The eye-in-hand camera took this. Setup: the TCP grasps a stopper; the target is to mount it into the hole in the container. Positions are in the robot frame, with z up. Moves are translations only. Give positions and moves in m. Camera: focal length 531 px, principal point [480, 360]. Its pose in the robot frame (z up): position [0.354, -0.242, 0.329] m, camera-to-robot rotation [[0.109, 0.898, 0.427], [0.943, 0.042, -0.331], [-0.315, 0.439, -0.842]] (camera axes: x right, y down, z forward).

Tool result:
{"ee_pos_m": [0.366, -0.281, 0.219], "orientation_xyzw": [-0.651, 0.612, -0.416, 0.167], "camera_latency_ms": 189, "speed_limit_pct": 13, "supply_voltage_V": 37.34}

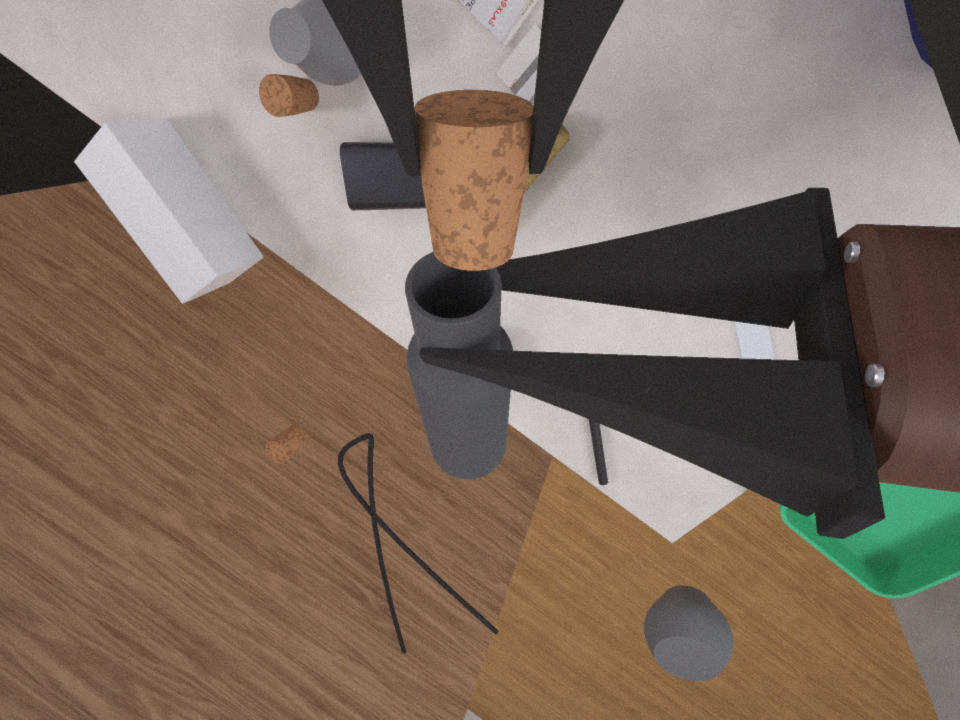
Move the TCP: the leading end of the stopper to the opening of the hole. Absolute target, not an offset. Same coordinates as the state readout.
[0.378, -0.292, 0.208]

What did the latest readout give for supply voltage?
37.34 V
